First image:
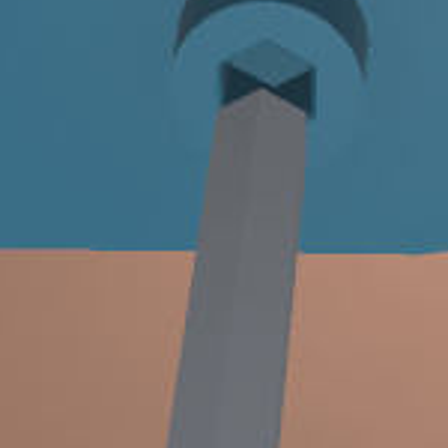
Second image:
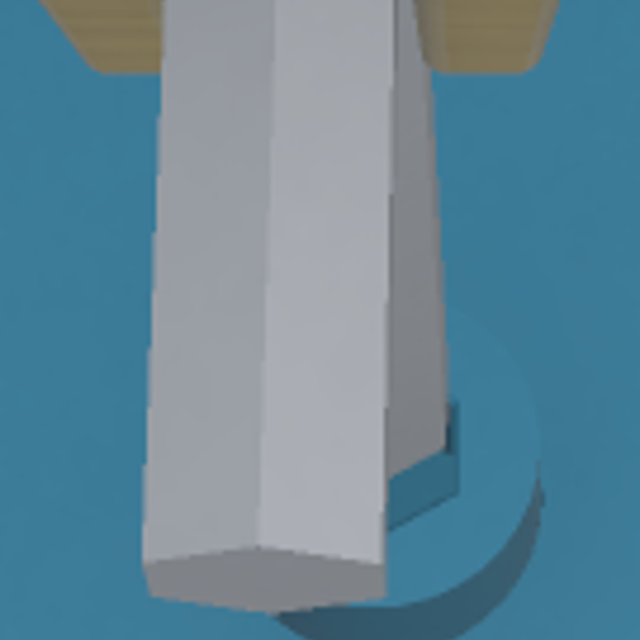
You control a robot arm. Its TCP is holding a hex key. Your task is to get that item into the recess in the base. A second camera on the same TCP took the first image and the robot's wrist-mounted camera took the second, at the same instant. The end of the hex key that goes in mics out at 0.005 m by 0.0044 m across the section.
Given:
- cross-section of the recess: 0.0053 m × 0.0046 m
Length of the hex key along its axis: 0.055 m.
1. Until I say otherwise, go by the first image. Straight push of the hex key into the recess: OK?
Yes. It's lined up and straight, so push it straight in.
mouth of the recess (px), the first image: (266, 91)
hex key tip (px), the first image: (262, 131)
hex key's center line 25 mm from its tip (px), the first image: (231, 388)
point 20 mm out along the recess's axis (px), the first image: (243, 280)
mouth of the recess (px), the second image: (376, 446)
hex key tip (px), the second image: (372, 407)
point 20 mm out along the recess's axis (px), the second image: (353, 241)
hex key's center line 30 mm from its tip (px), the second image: (335, 57)
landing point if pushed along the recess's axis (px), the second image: (377, 448)
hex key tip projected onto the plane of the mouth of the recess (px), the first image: (267, 92)
